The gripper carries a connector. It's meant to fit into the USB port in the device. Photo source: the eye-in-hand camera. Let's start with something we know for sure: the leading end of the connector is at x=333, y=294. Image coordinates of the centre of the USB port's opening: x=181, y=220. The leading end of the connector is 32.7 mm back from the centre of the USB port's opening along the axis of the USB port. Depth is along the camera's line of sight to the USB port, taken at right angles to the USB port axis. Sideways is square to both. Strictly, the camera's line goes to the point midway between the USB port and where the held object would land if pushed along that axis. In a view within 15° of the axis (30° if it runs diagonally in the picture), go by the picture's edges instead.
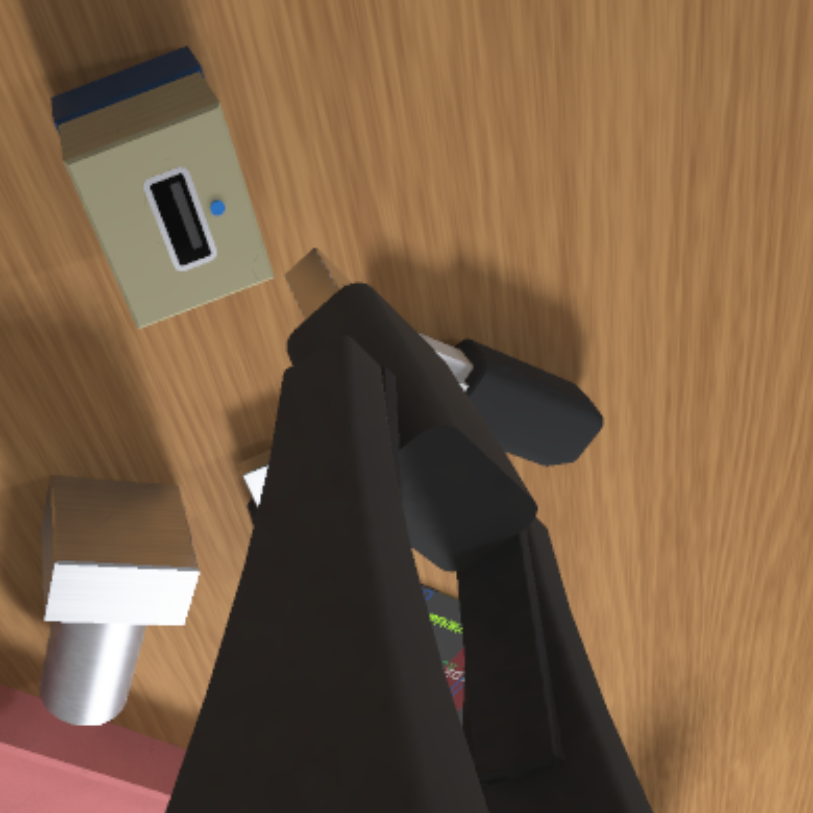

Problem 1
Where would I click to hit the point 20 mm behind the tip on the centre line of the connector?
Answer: x=394, y=405
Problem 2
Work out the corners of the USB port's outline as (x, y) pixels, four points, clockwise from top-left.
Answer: x=148, y=185, x=182, y=172, x=212, y=254, x=180, y=266
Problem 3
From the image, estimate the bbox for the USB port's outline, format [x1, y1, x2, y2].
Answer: [148, 172, 212, 266]
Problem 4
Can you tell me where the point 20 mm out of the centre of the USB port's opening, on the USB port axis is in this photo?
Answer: x=206, y=284
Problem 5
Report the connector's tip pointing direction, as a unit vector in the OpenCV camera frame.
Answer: [-0.22, -0.65, 0.73]
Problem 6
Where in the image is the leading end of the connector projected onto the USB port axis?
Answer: x=226, y=334
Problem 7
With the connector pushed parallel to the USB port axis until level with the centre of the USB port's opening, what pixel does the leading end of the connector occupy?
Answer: x=266, y=188
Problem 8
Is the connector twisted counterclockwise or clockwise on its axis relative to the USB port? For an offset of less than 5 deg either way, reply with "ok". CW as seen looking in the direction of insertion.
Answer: Counterclockwise
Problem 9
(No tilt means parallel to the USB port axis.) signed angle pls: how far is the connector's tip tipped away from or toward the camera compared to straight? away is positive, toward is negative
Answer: -4°
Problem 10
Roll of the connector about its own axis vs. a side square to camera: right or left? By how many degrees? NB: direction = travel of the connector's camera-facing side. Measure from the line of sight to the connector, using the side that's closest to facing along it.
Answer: Left, 14 deg
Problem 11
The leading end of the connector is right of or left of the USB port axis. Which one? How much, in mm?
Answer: Right, 12.1 mm
